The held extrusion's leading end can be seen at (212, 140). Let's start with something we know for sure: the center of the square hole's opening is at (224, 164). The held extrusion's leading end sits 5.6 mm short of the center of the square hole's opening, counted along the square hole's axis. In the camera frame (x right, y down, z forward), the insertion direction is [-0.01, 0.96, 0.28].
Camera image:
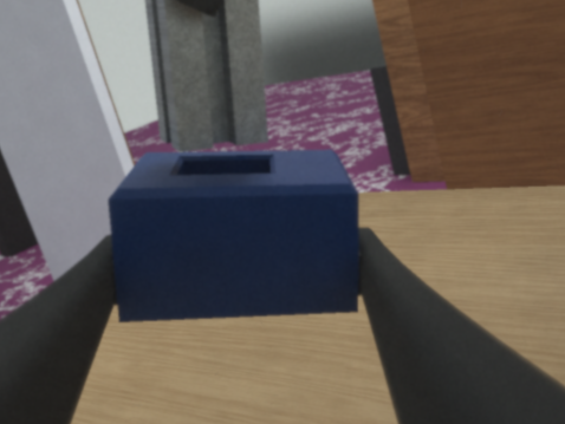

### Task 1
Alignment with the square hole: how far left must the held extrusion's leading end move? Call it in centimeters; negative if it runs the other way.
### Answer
-0.3
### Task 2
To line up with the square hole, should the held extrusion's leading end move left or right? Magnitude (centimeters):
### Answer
Right, 0.3 cm
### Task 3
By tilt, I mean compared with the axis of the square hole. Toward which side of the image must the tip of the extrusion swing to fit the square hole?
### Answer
Left
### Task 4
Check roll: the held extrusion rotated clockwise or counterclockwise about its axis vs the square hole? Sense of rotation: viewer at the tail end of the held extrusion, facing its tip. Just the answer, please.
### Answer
Counterclockwise
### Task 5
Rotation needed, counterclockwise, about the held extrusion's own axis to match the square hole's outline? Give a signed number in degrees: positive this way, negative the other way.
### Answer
-19
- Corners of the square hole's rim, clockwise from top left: (183, 156), (269, 155), (271, 172), (174, 174)
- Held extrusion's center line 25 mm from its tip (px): (202, 28)
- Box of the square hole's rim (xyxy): [174, 155, 271, 174]
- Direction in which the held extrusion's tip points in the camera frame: [0.03, 0.96, 0.29]
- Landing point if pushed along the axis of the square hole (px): (213, 164)
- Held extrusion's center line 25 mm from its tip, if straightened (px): (207, 28)
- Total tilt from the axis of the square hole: 2 degrees
